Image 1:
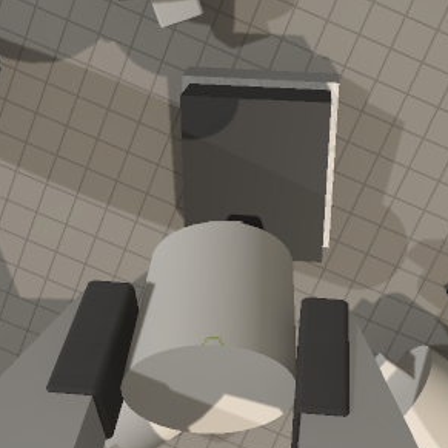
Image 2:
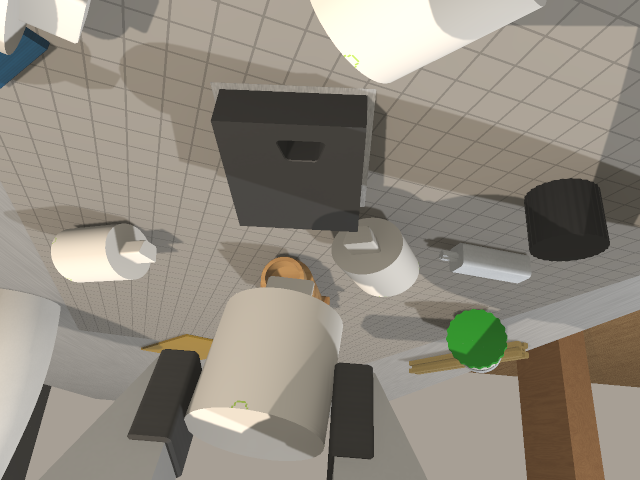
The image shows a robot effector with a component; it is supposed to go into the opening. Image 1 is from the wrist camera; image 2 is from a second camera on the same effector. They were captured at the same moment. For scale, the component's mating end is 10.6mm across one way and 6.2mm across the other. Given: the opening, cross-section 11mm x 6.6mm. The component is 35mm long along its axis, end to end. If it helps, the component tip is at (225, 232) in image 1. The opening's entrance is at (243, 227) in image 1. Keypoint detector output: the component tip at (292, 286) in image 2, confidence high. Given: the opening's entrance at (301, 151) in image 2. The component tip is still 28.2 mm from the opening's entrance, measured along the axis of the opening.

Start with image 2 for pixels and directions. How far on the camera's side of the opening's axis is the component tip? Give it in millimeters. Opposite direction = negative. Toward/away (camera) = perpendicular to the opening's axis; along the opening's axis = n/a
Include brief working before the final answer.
Image 2: tip at (292, 286), opening at (301, 151)
Image 1: tip at (225, 232), opening at (243, 227)
Let g be the gap along the axis, d the offset away from image 2's camera, and s the offset to the right in image 2
s ≈ 1.9 mm
In image 2 it looks 30.6 mm out along the axis: 0.74 g + 0.67 d - 0.01 s = 30.6
In image 1 it looks 1.8 mm out along the axis: 0.5 g - 0.86 d + 0.08 s = 1.8
Solving: g = 28.2 mm, d = 14.5 mm
=> -14.5

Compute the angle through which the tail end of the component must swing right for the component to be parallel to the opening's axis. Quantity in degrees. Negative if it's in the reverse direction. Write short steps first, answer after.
Tip at (292, 286)
30 mm back along its center line: (260, 410)
If it were straight, that would be at (276, 422)
The difference has a component of 17.4 px left
At about 5.23 px/mm, that's 17.4 / 5.23 = 3.3 mm
Its tail end leans asin(3.3 / 30) = 6° that way, so its tip points right
=> 6

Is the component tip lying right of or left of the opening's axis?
Right

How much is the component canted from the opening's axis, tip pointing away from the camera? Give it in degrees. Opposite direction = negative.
11
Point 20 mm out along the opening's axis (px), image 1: (232, 272)
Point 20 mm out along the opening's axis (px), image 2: (292, 221)
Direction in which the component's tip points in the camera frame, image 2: [0.15, -0.70, 0.70]
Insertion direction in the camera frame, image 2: [0.07, -0.84, 0.54]
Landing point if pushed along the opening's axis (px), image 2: (303, 189)
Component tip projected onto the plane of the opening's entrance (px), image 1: (244, 173)

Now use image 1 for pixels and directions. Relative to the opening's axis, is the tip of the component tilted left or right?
Left

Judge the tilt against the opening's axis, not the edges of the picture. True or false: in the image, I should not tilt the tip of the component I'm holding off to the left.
True

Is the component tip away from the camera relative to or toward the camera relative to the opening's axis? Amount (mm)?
Toward, 14.1 mm
